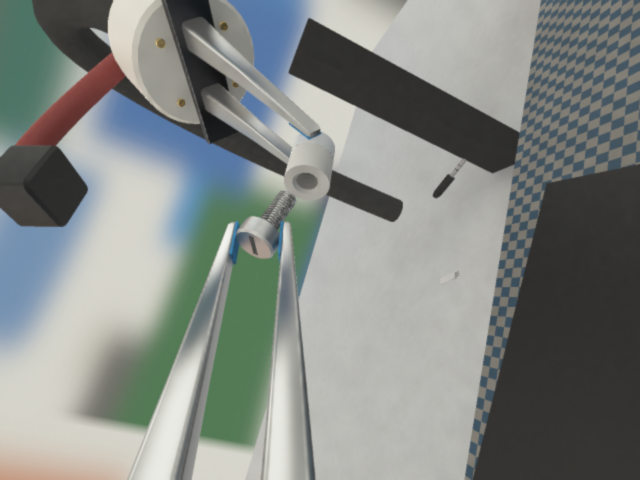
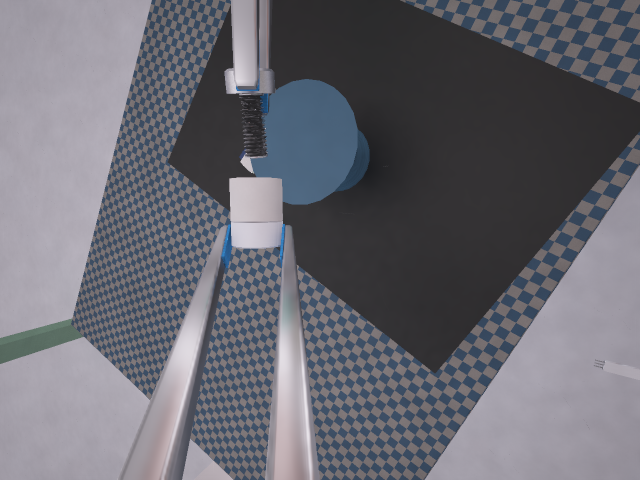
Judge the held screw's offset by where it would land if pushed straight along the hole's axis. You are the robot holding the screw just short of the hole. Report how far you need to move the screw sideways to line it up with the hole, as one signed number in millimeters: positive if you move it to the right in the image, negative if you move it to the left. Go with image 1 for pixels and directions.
+6 mm

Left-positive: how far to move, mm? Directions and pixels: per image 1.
-6 mm

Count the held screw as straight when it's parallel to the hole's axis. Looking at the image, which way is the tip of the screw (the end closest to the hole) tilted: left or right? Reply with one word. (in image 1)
right

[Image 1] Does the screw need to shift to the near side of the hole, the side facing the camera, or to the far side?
near
